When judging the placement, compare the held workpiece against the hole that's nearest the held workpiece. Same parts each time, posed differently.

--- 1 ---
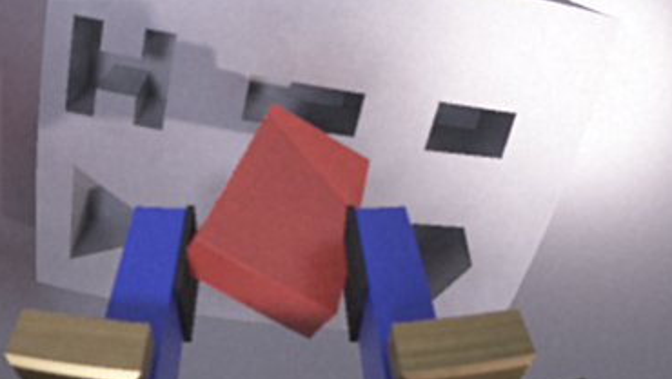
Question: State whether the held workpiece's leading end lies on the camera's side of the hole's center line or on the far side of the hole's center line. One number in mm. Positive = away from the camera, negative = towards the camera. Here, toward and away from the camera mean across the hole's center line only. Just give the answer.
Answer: 4.9
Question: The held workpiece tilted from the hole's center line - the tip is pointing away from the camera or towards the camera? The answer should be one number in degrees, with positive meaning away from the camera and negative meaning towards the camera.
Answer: -0.8
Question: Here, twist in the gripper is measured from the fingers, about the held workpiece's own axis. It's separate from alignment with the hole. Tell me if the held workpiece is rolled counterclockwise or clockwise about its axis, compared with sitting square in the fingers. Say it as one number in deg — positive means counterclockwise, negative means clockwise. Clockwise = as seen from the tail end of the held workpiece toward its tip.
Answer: -27.9

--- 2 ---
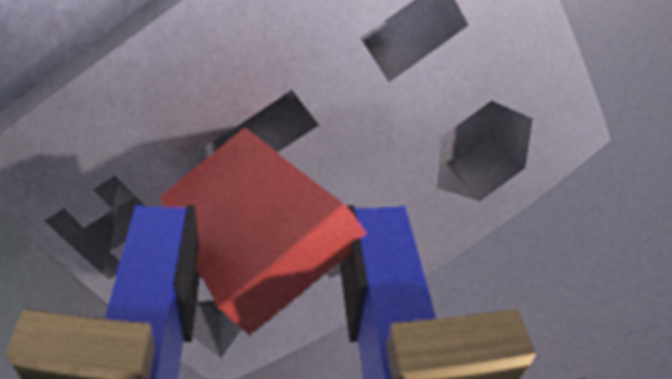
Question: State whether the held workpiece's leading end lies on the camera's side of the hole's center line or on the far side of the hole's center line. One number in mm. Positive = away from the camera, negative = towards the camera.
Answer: 4.4
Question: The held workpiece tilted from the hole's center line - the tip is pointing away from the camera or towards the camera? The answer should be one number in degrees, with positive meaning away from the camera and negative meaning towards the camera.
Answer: 10.4
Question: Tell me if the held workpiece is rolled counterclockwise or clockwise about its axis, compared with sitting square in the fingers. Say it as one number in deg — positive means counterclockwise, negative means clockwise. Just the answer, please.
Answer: 35.3

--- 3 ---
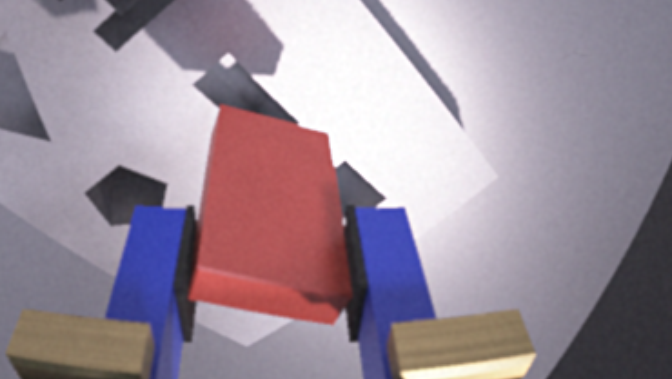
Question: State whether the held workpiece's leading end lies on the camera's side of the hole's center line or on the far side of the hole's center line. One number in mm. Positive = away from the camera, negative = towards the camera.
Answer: -1.6
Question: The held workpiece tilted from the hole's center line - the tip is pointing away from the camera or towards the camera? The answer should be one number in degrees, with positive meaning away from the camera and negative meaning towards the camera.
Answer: 3.8
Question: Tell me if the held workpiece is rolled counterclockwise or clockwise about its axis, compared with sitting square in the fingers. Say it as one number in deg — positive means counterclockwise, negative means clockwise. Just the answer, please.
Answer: -17.2
